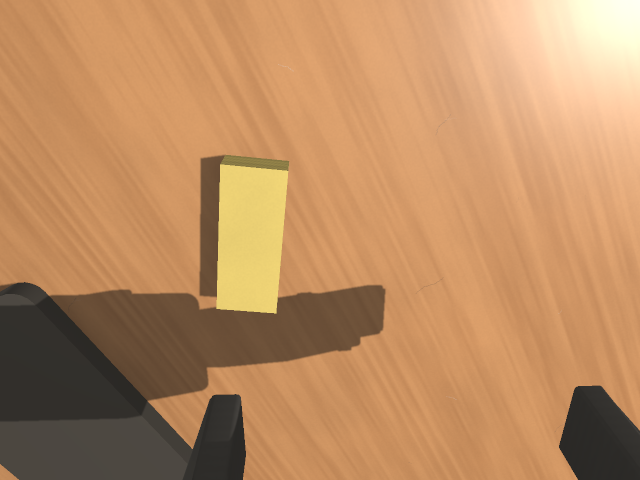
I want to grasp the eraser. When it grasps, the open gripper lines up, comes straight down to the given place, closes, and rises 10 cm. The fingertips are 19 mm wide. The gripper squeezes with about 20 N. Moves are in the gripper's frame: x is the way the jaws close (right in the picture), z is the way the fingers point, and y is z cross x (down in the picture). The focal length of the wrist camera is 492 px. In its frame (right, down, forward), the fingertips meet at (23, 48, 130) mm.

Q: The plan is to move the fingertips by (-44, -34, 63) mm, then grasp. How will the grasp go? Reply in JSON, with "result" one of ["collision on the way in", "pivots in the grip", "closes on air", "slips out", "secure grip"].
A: {"result": "secure grip"}

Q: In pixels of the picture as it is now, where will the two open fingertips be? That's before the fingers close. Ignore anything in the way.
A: (129, 217) and (374, 214)

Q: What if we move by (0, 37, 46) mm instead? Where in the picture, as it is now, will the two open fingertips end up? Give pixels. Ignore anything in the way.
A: (263, 408) and (487, 403)

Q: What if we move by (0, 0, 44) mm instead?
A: (257, 328) and (504, 323)

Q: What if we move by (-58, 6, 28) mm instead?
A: (69, 377) and (340, 370)
